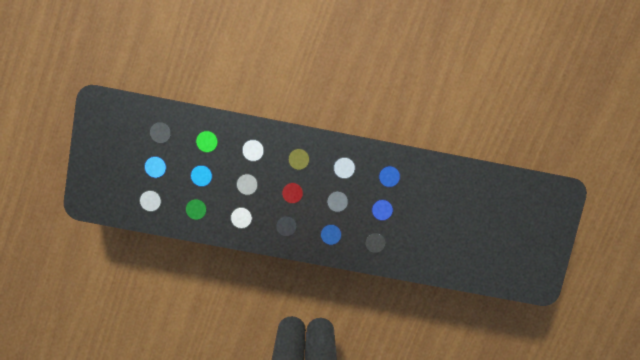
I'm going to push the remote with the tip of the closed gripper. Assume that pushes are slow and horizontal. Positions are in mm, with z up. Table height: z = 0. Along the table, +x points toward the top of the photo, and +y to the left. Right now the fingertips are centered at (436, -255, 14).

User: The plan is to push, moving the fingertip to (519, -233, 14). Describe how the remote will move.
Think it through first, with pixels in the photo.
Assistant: The push goes from (305, 334) to (244, 110).
In the photo, it goes mostly up.
The center of mass is at (325, 195).
The push's line passes left of the center of mass.
Pushing up, left of the center of mass, turns it clockwise.
Answer: It slides, and turns clockwise by about 30° (seen from above).

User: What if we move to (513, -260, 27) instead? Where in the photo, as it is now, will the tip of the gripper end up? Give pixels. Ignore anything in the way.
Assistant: (320, 126)
